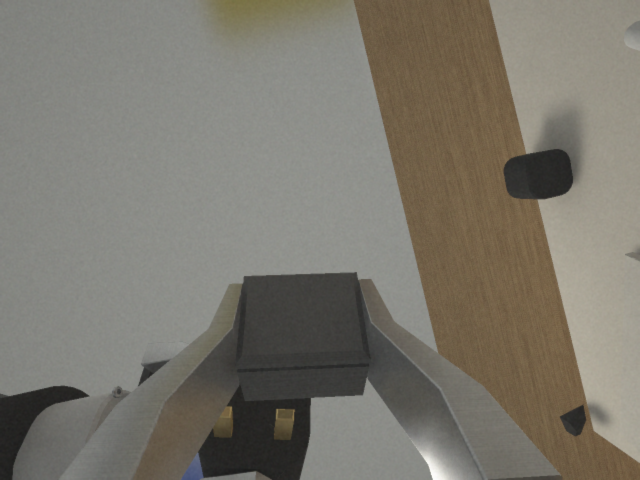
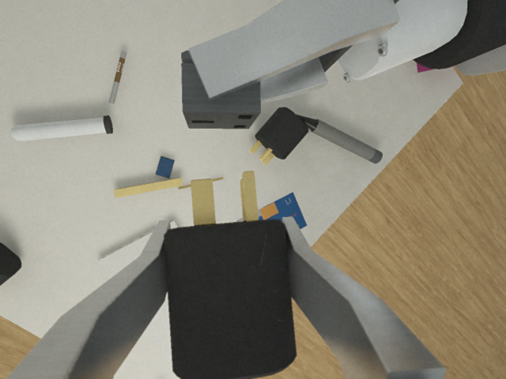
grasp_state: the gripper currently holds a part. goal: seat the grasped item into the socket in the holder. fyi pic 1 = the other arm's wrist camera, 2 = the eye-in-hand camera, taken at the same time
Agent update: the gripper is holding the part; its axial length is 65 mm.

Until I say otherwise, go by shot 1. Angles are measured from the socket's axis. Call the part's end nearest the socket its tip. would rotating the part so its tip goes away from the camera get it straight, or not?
no
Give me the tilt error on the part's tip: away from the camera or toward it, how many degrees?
Away from the camera, 2°
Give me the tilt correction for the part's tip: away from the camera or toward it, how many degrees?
Toward the camera, 2°
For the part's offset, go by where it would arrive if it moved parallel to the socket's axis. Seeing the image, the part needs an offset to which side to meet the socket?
The right
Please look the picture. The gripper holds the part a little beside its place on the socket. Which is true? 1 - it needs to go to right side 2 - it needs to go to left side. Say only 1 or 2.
1
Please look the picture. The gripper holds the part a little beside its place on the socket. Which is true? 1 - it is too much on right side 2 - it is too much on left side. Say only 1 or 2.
2
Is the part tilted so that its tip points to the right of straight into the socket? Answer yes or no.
yes
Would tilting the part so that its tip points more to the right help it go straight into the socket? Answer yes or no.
no
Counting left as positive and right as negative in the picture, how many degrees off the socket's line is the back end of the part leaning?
7°
